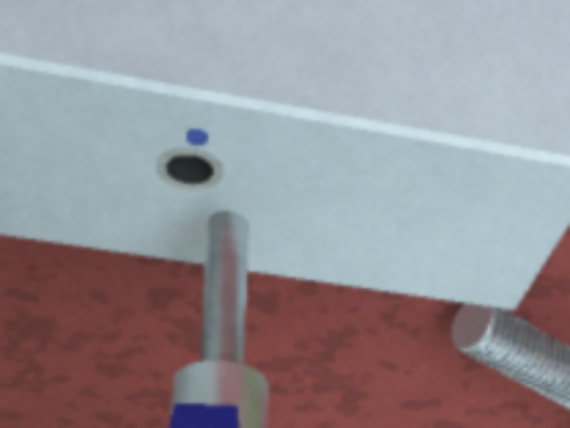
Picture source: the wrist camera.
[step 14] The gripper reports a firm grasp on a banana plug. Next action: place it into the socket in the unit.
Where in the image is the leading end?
(228, 219)
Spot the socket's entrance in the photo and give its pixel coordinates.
(189, 169)
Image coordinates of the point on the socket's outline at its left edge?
(165, 166)
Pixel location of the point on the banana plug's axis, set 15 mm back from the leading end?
(222, 355)
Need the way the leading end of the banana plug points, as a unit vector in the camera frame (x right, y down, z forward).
[-0.02, -0.92, 0.38]
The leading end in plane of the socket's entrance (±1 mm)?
No
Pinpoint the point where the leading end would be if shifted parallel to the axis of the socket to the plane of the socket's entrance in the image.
(229, 183)
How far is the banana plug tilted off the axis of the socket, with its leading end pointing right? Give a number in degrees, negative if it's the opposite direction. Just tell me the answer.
0.0
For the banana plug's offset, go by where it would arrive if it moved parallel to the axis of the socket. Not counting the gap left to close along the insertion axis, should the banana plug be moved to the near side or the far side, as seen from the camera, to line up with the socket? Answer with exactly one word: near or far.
near
